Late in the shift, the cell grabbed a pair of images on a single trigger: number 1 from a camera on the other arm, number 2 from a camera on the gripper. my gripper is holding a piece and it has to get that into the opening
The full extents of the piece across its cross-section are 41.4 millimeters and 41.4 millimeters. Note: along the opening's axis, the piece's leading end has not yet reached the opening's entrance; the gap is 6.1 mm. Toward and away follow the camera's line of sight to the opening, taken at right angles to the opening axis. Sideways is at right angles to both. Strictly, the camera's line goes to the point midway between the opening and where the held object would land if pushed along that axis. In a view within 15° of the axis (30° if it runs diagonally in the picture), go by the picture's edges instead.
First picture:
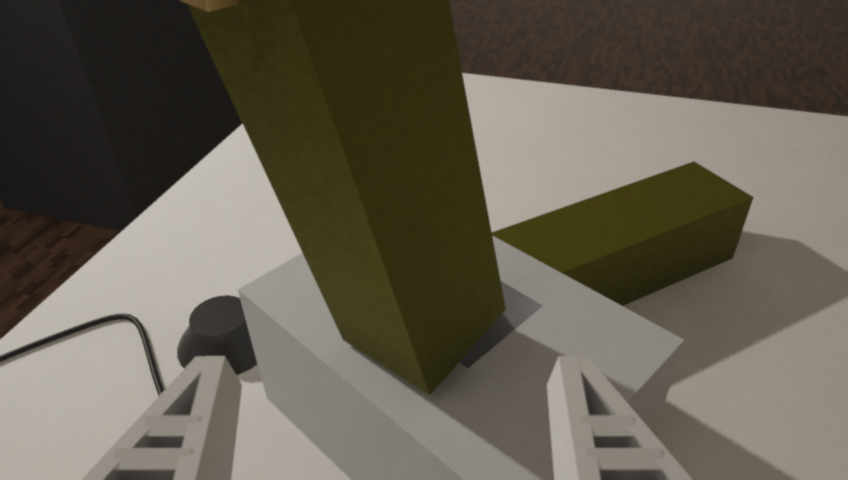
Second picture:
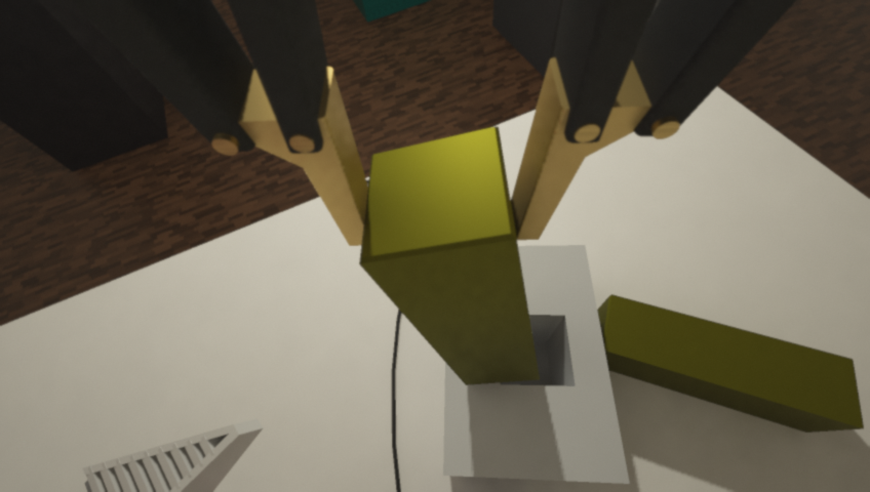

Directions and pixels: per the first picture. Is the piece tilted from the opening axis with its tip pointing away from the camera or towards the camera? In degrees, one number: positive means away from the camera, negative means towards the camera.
5
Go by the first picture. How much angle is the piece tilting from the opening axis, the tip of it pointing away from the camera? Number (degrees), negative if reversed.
5
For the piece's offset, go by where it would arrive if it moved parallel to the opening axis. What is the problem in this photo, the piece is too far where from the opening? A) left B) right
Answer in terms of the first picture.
A
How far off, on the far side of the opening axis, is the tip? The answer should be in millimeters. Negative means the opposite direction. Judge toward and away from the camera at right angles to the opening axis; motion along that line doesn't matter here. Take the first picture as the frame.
-16.2
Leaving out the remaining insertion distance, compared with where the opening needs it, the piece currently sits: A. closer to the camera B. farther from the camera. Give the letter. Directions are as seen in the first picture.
A
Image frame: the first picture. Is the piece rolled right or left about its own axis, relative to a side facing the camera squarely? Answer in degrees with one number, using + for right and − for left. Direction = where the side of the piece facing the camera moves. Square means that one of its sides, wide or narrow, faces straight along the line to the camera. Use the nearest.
35
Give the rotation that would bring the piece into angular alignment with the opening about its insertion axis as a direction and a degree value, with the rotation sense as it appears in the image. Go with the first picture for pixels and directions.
clockwise 3 deg
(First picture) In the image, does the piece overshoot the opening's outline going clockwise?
No.
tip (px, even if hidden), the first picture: (424, 327)
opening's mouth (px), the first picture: (463, 307)
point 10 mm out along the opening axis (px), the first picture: (463, 287)
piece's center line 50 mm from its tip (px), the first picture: (390, 223)
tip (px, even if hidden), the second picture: (498, 347)
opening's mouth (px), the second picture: (533, 348)
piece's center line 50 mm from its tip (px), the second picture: (485, 315)
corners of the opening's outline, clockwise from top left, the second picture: (496, 314), (565, 315), (575, 386), (500, 384)
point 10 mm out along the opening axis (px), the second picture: (536, 344)
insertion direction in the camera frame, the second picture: [0.09, 0.48, 0.87]
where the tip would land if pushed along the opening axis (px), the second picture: (497, 349)
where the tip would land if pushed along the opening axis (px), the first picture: (424, 339)
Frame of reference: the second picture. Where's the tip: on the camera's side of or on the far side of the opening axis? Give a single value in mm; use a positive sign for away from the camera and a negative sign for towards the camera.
-10.5
